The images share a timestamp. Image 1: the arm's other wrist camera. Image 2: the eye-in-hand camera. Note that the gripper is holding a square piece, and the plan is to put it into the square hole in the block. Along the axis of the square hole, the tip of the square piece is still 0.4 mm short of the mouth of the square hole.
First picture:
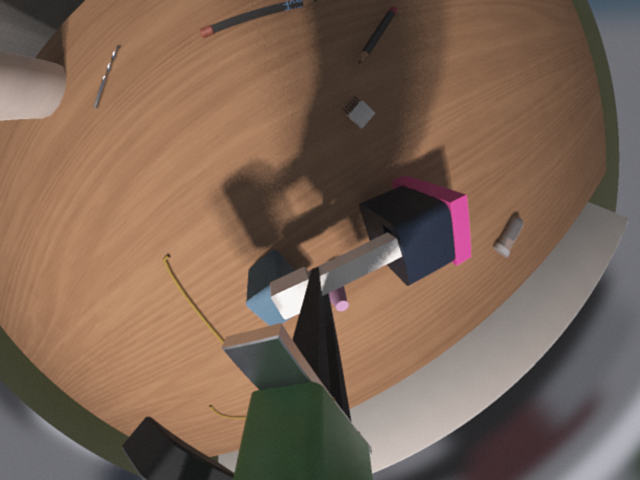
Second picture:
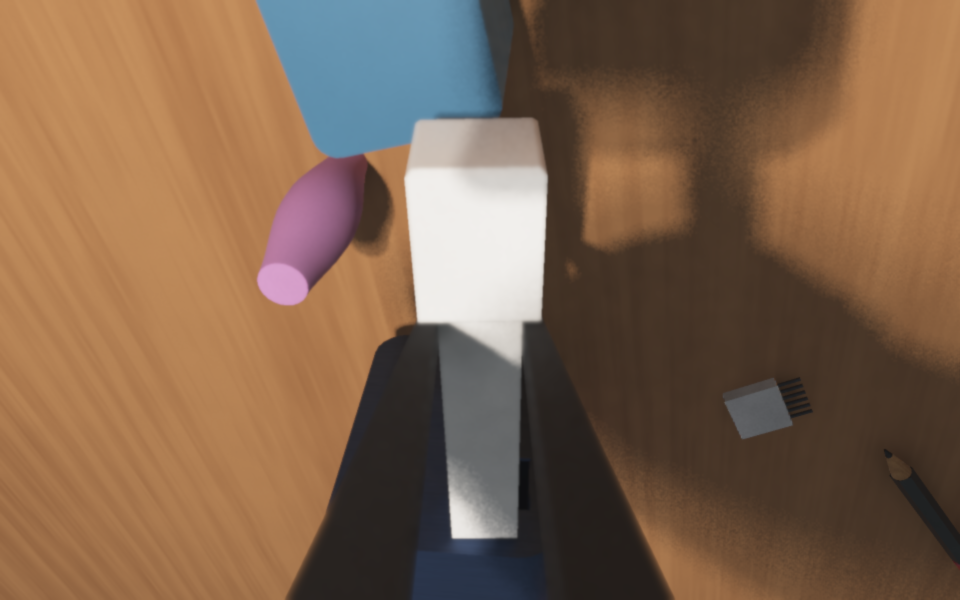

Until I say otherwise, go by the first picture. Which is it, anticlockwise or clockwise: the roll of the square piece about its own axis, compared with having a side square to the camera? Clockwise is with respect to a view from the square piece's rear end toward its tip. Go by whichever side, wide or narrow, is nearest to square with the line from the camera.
Clockwise
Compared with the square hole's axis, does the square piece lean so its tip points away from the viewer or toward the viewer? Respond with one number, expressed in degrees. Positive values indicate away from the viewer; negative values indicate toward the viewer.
0
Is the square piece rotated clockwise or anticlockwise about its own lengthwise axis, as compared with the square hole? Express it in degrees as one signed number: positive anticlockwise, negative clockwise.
4
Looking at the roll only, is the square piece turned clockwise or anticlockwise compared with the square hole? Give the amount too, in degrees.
Anticlockwise, 4°
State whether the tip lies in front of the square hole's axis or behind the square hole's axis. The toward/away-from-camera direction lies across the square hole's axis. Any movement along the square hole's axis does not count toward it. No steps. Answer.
In front
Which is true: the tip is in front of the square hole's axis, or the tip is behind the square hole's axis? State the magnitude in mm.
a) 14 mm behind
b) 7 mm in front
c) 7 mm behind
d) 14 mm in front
b
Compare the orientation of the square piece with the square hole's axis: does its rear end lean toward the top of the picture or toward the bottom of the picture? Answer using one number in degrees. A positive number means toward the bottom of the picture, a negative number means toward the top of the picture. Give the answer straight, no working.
1
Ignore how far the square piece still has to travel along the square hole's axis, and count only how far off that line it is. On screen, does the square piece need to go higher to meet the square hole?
Yes
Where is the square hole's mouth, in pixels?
x=388, y=236
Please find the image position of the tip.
x=394, y=244
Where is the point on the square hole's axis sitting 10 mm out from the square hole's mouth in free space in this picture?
x=377, y=241
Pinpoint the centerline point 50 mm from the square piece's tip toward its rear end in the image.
x=336, y=272
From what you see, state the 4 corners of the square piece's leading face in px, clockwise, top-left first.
x=387, y=232, x=396, y=238, x=401, y=256, x=392, y=249
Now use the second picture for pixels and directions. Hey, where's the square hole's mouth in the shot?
x=498, y=481
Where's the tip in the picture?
x=484, y=510
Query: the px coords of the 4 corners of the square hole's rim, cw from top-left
x=471, y=456, x=529, y=460, x=528, y=508, x=465, y=504
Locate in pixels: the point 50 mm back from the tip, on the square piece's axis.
x=481, y=364
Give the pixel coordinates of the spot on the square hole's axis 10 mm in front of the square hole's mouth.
x=499, y=456
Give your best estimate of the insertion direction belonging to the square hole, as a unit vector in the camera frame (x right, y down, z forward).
[-0.01, 0.81, 0.59]
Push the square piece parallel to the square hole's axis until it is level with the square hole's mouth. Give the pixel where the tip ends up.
x=484, y=511
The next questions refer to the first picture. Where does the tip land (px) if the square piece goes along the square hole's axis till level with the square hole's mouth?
x=394, y=243
